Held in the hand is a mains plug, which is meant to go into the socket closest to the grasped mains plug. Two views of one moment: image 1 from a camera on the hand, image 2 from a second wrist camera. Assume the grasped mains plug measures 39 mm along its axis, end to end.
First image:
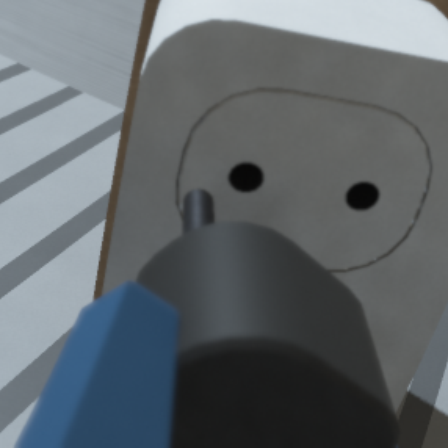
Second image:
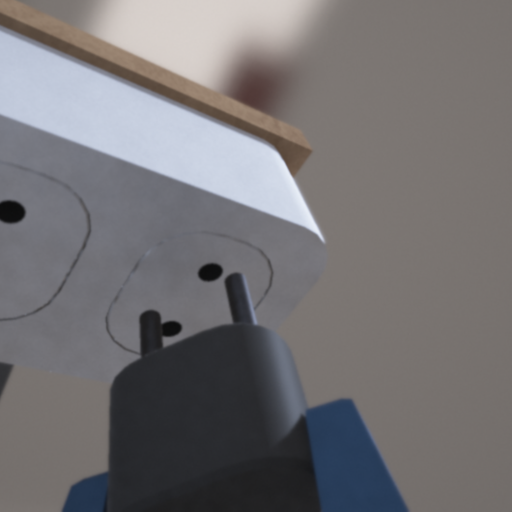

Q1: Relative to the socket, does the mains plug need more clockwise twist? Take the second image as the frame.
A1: No.
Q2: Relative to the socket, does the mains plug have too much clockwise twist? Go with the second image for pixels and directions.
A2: Yes.
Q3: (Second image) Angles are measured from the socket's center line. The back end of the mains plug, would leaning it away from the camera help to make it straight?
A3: No
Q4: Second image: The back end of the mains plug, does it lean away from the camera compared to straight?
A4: Yes
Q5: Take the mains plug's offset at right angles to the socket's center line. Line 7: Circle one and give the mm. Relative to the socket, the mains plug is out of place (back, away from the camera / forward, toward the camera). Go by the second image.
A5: Forward, toward the camera, 11 mm
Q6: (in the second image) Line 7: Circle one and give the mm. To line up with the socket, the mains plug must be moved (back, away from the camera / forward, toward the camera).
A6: Back, away from the camera, 11 mm
